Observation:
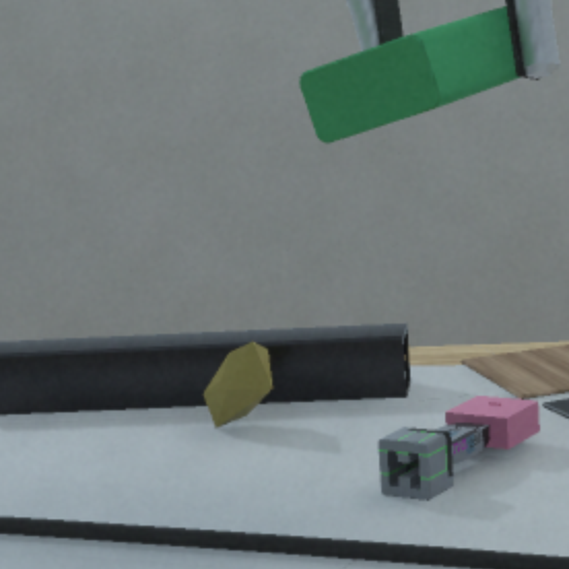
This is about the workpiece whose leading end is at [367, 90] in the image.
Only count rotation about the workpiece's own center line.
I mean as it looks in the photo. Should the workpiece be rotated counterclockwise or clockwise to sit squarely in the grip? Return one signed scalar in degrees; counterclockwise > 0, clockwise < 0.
-3
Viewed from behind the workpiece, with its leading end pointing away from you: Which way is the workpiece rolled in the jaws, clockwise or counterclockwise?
Clockwise
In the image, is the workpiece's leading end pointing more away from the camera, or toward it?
Toward
